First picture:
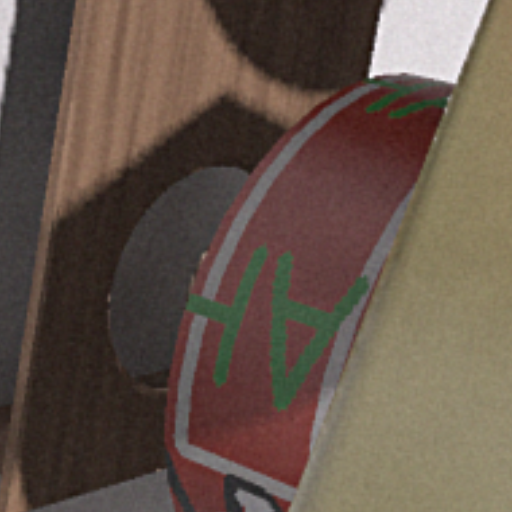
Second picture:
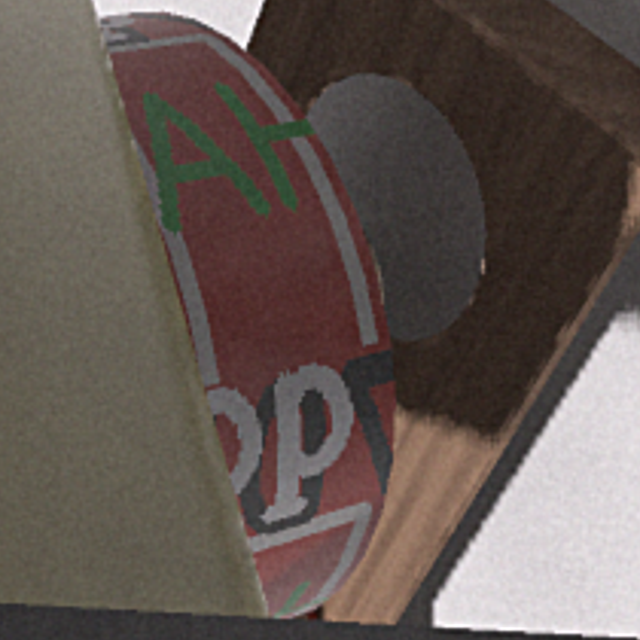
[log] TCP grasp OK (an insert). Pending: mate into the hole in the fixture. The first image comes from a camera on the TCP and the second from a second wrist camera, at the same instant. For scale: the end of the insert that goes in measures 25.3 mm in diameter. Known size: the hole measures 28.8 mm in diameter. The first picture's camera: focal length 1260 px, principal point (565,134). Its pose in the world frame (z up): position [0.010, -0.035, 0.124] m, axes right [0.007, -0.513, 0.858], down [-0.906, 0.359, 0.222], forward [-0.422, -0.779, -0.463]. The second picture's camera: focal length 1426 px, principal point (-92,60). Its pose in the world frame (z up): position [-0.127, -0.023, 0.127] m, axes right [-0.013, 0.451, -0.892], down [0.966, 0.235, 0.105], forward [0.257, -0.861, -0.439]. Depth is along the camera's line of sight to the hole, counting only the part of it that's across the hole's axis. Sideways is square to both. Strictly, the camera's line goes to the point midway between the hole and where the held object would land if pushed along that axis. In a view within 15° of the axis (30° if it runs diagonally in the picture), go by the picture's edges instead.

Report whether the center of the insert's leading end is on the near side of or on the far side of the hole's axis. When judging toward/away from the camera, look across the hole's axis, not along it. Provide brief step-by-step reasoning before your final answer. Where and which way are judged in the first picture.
The first picture: leading end at (244,292), hole at (208,280)
The second picture: leading end at (317,277), hole at (370,208)
Let g be the gap along the axis, d the offset away from the first picture's camera, and s the offset downward in the first picture
s ≈ -0.3 mm
In the first picture it looks 4.3 mm out along the axis: 0.76 g + 0.65 d = 4.3
In the second picture it looks 5.7 mm across the axis (down is positive): -0.93 d - 0.36 s = 5.7
Solving: g = 10.8 mm, d = -6.0 mm
Answer: Near side
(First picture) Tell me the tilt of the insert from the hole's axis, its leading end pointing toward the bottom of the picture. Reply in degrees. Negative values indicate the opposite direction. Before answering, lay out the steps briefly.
Leading end at (244,292)
10 mm back along its center line: (311,314)
If it were straight, that would be at (310,317)
The difference has a component of 2.6 px toward the top of the picture
At about 9.07 px/mm, that's 2.6 / 9.07 = 0.3 mm
Its rear end leans asin(0.3 / 10) = 2° that way, so its leading end points toward the bottom of the picture
Answer: +2
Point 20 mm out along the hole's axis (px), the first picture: (332,327)
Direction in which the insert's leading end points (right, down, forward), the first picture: [-0.87, -0.20, 0.45]
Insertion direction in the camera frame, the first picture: [-0.86, -0.22, 0.46]
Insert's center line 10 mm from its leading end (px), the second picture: (237,295)
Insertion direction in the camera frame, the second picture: [0.89, -0.10, 0.44]
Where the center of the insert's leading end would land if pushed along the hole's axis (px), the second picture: (396,259)
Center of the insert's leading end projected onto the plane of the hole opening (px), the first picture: (177,266)
